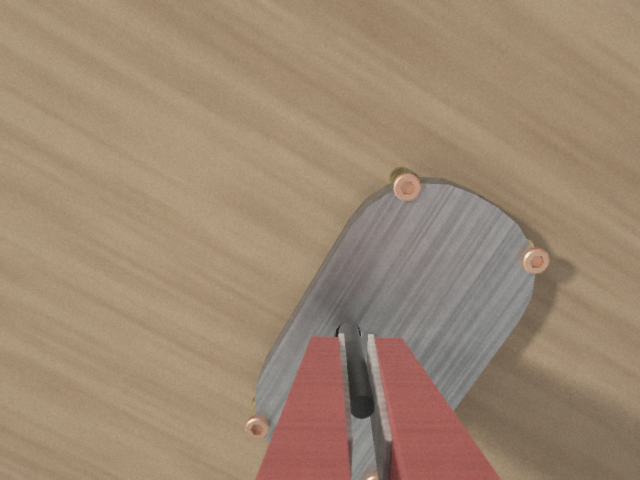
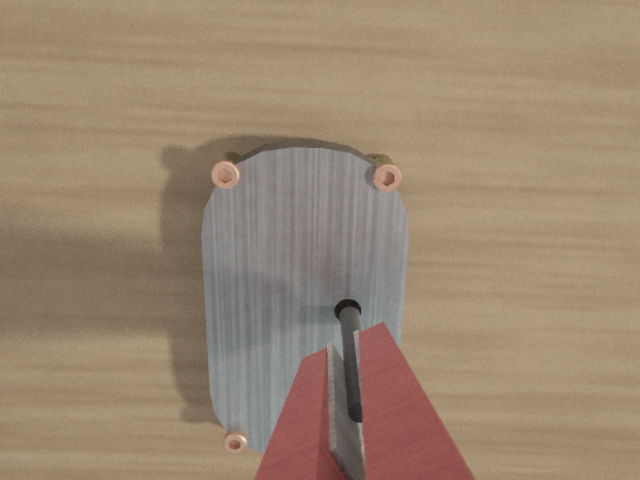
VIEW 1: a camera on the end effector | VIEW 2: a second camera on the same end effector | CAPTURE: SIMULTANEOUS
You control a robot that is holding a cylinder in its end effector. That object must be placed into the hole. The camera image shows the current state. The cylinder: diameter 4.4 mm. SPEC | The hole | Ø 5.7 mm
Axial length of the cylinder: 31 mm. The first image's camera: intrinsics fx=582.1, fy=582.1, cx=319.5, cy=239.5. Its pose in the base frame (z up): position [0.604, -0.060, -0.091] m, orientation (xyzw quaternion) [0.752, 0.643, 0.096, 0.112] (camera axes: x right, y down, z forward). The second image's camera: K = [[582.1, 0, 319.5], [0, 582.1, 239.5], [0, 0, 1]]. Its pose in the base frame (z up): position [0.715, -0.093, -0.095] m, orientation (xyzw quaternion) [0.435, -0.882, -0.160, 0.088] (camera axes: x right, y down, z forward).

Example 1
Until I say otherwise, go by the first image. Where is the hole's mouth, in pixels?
[348, 335]

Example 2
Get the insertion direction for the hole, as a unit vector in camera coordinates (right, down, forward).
[0.00, -0.29, 0.96]

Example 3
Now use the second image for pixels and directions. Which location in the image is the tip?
[349, 315]

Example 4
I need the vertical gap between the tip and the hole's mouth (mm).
0.3

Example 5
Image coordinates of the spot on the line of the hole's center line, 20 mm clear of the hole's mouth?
[354, 361]

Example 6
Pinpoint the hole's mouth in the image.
[347, 311]

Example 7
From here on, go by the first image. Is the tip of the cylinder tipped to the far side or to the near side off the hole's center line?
far side

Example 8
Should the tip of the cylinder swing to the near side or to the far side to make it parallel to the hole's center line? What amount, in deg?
2° to the near side

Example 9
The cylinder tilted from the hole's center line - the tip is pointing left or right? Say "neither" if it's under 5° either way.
neither

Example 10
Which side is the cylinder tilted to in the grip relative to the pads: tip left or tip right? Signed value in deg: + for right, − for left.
-1

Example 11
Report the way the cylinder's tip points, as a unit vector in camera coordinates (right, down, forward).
[-0.02, -0.25, 0.97]

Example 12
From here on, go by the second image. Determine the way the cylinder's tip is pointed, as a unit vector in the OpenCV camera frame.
[-0.01, -0.40, 0.91]

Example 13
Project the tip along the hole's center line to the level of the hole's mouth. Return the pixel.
[349, 314]

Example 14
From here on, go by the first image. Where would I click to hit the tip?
[348, 331]

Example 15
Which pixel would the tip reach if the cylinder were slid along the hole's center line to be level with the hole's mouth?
[348, 331]

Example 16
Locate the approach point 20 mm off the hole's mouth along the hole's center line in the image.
[352, 382]

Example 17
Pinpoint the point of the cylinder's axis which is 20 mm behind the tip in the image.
[356, 374]

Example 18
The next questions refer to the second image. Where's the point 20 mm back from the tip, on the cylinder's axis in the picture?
[356, 371]

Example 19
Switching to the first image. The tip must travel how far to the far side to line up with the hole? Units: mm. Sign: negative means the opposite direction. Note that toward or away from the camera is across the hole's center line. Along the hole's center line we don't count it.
+1.0

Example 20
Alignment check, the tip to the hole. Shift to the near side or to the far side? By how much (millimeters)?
1.0 mm to the far side

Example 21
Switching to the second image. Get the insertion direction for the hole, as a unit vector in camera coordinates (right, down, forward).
[-0.02, -0.36, 0.93]

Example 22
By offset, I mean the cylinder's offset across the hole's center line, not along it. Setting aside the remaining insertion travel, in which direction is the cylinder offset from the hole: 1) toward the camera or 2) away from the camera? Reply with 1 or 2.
2

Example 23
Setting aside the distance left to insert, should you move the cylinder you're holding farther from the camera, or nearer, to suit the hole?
Nearer
